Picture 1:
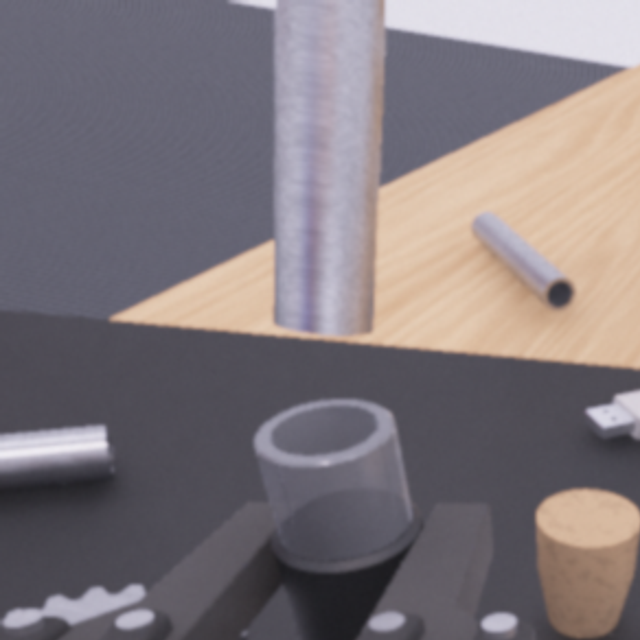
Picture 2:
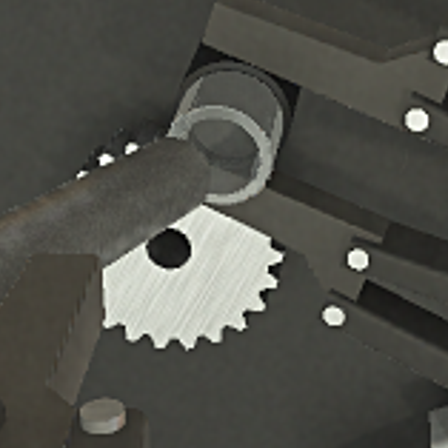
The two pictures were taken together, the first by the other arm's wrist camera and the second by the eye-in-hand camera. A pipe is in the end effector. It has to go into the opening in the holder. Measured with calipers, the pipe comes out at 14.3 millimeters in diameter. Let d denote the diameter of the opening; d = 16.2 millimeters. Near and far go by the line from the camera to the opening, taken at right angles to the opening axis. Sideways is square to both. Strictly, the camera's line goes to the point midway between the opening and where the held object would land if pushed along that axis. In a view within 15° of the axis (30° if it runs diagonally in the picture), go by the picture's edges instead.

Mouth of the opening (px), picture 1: (325, 429)
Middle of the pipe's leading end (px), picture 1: (324, 326)
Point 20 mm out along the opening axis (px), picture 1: (296, 308)
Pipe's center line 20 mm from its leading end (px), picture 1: (327, 190)
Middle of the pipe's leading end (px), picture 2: (173, 176)
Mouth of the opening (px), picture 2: (218, 157)
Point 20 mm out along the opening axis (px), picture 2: (201, 206)
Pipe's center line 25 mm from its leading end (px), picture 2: (112, 210)
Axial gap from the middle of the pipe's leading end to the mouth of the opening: 14.4 mm
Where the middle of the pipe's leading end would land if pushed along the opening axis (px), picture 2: (187, 142)
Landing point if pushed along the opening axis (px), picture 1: (342, 410)

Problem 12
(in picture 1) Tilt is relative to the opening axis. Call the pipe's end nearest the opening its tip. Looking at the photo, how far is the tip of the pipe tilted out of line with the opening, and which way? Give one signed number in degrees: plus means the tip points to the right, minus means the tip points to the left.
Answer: -13°

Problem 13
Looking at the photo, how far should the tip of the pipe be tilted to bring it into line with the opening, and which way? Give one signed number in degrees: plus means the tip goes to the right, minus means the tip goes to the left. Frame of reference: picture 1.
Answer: 13°

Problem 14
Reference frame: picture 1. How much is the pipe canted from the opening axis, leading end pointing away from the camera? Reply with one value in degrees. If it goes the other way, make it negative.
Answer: -12

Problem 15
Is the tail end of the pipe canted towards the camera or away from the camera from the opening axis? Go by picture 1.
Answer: Away

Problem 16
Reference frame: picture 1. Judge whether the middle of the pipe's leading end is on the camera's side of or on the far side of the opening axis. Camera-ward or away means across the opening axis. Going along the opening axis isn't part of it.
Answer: Far side

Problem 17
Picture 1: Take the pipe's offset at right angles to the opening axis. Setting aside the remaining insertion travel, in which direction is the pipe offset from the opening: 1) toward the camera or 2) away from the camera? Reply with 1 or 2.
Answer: 2

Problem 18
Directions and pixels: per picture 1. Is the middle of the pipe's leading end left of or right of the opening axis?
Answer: Right

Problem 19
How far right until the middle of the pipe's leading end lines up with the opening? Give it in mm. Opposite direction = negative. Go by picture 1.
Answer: -3.2

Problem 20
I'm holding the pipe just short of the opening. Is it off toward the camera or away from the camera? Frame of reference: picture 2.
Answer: It's off toward the camera.

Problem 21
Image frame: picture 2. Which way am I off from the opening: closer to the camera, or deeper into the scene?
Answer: Closer to the camera.
